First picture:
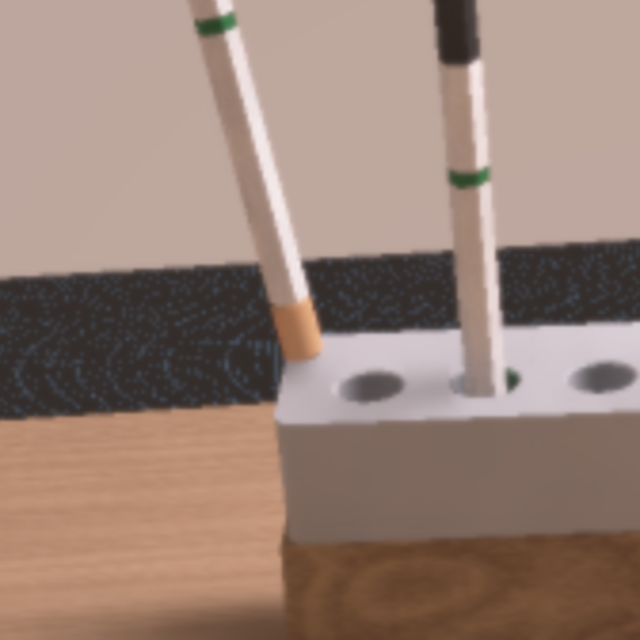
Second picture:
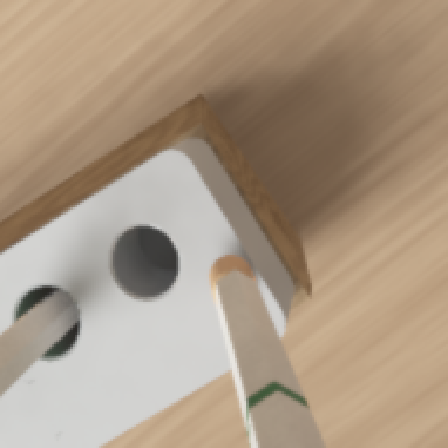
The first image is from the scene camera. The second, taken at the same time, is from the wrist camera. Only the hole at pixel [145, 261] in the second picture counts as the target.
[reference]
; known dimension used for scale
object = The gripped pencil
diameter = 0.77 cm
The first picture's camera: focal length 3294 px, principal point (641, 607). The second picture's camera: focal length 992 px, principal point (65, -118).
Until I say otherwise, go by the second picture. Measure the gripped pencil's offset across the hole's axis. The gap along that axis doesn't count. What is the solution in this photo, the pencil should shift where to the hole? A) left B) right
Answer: A
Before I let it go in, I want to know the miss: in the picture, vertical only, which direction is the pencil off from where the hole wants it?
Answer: Down
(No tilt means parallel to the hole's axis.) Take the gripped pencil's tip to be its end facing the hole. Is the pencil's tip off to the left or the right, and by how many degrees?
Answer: The left, 11°
